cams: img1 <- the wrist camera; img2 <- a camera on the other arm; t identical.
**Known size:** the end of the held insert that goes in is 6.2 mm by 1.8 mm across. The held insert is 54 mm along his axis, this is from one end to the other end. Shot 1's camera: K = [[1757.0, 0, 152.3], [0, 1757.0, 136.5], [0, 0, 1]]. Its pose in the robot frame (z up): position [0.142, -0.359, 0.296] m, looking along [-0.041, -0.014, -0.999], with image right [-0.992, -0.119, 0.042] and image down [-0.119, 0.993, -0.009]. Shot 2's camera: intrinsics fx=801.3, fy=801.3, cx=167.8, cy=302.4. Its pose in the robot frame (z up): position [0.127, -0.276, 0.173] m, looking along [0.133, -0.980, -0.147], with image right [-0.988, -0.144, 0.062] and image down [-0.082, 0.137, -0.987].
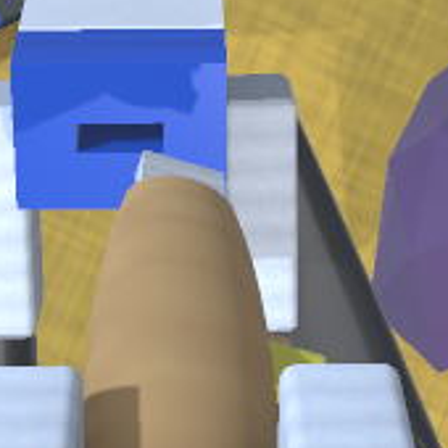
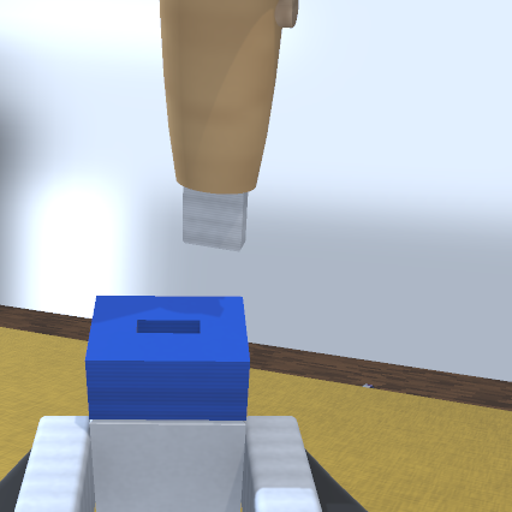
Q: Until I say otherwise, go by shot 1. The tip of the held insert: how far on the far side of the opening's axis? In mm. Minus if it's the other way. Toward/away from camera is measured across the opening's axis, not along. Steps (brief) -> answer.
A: Shot 1: tip at (180, 171), opening at (120, 138)
Shot 2: tip at (213, 243), opening at (168, 326)
Let g be the gap along the axis, d the offset away from shot 1's camera, and s the offset to the right in shot 1
s ≈ 4.6 mm
In shot 1 it looks 2.2 mm out along the axis: 0.4 g + 0.91 d - 0.04 s = 2.2
In shot 2 it looks 8.6 mm out along the axis: 0.83 g - 0.56 d - 0.03 s = 8.6
Solving: g = 9.5 mm, d = -1.5 mm
Answer: -1.5

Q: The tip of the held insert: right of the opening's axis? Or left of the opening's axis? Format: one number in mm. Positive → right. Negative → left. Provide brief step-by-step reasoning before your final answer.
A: Tip at (180, 171), opening at (120, 138)
Gap along the axis ≈ 9.5 mm
Pushed straight in, it lands at (179, 120)
Its miss has a component of 59.0 px right
Scale that way ≈ 12.72 px/mm
Offset = 59.0 / 12.72 = 4.6 mm
Answer: 4.6

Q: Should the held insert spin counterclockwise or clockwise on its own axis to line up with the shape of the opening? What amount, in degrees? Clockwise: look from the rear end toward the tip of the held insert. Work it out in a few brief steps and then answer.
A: Across its tip, its midline runs from (139, 159) to (220, 183)
Matched to the opening, that would run from (137, 171) to (222, 171)
So it's rolled about 18° clockwise
Answer: counterclockwise, 18°
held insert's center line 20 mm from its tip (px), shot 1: (180, 302)
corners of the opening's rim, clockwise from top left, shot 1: (75, 123), (163, 123), (163, 152), (76, 152)
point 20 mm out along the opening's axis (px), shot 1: (112, 255)
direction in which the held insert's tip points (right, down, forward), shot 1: [0.01, -0.40, 0.92]
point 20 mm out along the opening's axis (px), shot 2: (167, 152)
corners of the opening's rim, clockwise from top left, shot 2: (137, 319), (200, 320), (200, 333), (136, 332)
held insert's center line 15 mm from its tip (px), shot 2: (218, 101)
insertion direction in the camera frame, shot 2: [0.00, 0.84, 0.54]
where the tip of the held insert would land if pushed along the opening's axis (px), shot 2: (211, 319)

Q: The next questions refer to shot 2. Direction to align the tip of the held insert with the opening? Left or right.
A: left

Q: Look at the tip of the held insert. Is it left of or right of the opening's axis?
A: right
